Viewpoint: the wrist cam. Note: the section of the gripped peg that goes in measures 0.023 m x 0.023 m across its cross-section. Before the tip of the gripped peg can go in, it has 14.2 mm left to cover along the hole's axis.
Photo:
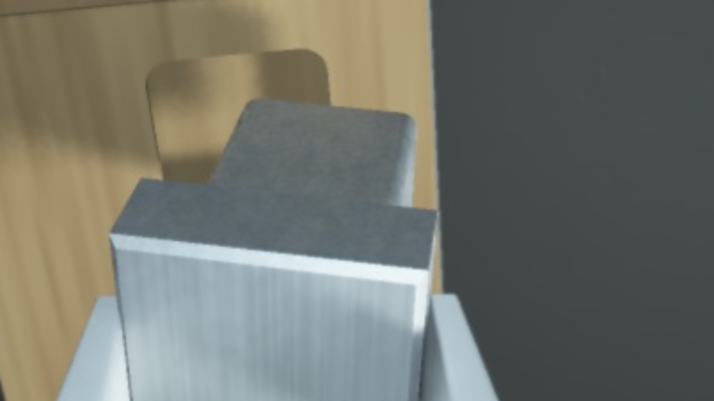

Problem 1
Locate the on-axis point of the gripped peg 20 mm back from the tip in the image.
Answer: (299,269)
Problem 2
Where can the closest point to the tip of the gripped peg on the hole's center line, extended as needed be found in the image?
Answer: (241,183)
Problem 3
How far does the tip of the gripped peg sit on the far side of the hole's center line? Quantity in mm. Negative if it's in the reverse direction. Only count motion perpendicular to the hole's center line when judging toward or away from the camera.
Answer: 0
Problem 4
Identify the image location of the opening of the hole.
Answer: (244,137)
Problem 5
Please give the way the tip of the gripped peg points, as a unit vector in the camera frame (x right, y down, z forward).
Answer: [0.17, -0.52, 0.83]
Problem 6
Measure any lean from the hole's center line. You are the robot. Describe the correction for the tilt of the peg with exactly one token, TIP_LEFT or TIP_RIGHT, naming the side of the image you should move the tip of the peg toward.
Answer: TIP_LEFT
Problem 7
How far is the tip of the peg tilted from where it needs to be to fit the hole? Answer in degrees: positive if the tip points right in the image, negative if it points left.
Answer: +12.1°
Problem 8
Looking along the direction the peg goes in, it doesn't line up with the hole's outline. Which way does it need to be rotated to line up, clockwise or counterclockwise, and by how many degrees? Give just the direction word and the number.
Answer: counterclockwise 6.0
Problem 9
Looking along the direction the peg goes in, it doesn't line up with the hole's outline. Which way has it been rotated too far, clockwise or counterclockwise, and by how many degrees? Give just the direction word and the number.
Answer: clockwise 6.0
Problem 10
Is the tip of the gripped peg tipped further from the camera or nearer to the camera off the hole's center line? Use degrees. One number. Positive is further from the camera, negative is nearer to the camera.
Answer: -5.9
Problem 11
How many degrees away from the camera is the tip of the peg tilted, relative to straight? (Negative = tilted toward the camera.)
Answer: -5.9°
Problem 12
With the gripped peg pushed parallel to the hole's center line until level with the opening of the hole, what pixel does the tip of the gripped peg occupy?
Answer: (324,134)
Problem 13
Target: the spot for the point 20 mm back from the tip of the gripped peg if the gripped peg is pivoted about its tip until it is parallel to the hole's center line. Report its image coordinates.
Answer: (335,257)
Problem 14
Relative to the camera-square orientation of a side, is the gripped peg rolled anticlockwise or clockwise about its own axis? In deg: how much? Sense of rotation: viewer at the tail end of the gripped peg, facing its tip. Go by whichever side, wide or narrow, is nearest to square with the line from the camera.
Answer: 13.6° anticlockwise
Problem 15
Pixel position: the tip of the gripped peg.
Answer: (328,179)
